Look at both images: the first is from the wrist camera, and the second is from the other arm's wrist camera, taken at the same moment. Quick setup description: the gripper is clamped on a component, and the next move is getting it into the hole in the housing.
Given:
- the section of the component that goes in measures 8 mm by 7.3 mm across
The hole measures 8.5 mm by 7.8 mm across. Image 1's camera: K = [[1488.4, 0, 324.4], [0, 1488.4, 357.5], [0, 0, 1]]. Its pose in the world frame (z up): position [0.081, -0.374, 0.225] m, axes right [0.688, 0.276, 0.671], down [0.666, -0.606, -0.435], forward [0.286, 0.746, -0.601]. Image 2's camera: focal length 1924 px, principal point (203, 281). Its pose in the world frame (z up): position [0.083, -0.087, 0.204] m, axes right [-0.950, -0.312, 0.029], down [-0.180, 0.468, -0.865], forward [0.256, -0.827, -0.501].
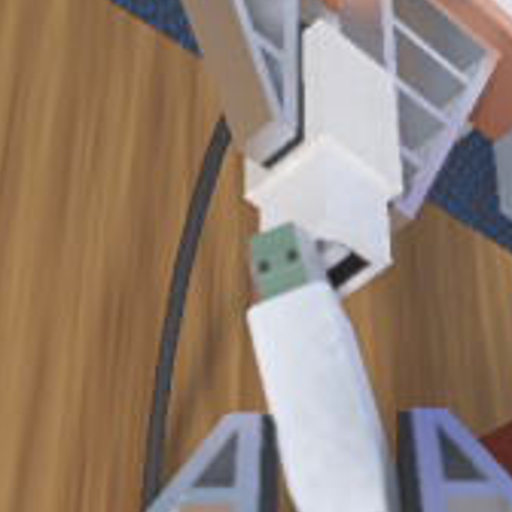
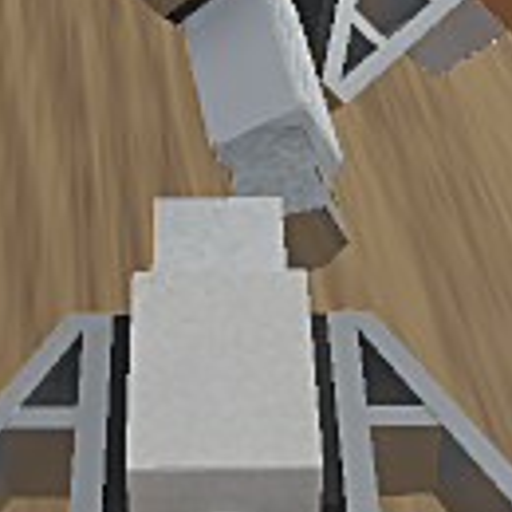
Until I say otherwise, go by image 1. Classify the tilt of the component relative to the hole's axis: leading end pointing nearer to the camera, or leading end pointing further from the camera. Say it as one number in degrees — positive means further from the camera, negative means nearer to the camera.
-0.4
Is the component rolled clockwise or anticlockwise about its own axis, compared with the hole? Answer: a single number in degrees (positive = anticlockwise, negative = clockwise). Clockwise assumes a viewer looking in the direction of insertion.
-26.5
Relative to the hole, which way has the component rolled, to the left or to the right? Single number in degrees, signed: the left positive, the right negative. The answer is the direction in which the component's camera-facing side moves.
-26.5
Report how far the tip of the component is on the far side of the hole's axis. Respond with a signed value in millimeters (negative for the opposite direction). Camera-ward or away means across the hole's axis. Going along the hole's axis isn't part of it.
-5.1
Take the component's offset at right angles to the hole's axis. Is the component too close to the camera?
Yes.
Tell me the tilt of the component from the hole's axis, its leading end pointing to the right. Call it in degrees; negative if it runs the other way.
-10.5
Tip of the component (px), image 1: (279, 247)
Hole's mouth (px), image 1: (325, 266)
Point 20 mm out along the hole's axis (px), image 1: (329, 389)
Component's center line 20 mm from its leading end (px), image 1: (313, 370)
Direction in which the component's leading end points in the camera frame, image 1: [-0.20, -0.73, 0.65]
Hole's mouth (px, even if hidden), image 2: (217, 253)
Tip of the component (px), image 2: (301, 242)
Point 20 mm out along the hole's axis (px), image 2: (215, 136)
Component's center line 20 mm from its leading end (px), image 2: (264, 108)
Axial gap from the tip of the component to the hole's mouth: 1.9 mm
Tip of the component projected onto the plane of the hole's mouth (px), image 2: (302, 254)
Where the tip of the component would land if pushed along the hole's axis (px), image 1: (279, 236)
